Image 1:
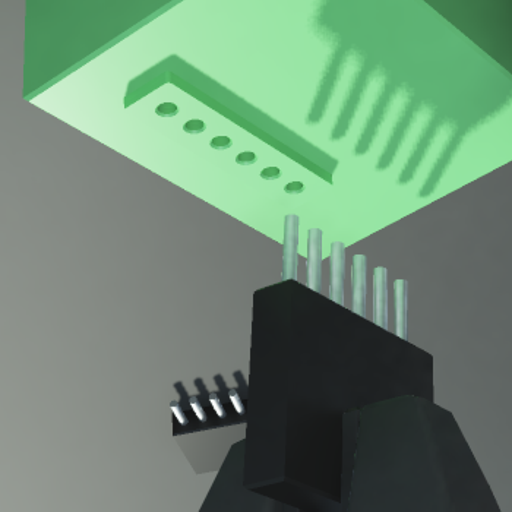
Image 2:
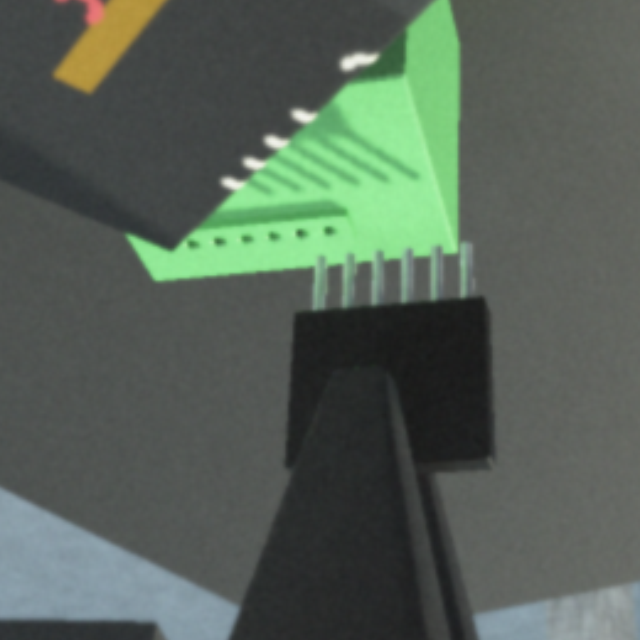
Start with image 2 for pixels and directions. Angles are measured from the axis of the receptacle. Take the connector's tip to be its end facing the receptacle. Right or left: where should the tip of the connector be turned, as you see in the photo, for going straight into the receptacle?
right
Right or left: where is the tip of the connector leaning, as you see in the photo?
left
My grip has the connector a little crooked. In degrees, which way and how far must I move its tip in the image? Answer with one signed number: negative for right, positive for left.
-2.8°
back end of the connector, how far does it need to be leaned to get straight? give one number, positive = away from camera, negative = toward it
-9.1°
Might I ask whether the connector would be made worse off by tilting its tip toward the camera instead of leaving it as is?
Yes
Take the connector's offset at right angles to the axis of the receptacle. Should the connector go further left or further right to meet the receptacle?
left
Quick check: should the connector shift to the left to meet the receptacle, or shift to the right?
It should shift to the left.
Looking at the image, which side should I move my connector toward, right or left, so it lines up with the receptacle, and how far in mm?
Left, 16 mm
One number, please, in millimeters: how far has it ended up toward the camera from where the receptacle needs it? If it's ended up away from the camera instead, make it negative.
+5 mm
